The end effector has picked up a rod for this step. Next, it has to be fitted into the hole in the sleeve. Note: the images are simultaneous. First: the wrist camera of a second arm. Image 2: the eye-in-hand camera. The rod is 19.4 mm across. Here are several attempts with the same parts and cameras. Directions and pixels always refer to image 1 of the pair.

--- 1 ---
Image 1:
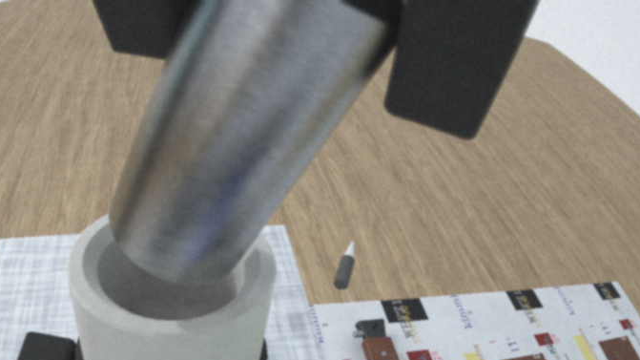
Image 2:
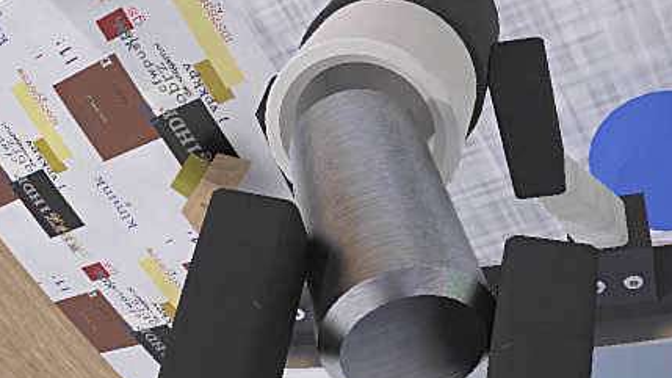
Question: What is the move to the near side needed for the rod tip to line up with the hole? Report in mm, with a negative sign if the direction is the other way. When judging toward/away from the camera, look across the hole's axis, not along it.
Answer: +0.4
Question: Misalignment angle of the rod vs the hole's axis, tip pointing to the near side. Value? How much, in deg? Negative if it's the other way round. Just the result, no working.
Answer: -12
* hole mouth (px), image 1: (171, 255)
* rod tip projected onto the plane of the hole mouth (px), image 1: (172, 253)

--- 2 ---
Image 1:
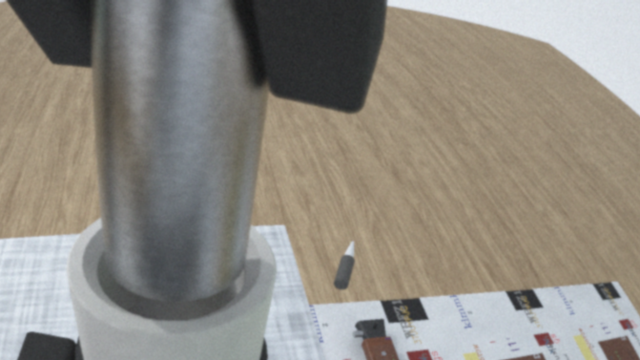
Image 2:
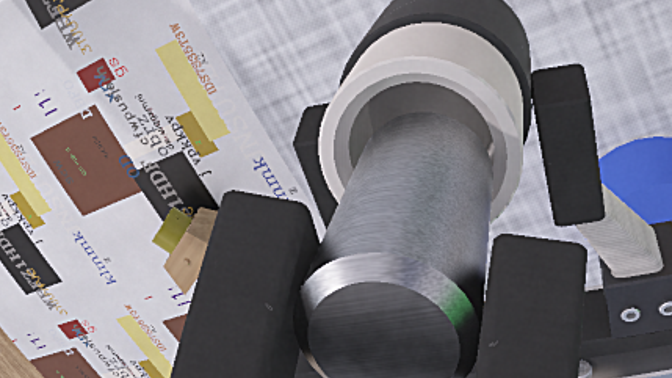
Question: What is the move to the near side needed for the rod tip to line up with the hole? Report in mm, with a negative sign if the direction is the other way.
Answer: -2.1
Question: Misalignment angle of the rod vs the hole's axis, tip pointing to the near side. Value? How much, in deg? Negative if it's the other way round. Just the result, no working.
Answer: 0
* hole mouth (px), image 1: (171, 255)
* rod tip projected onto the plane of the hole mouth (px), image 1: (175, 264)
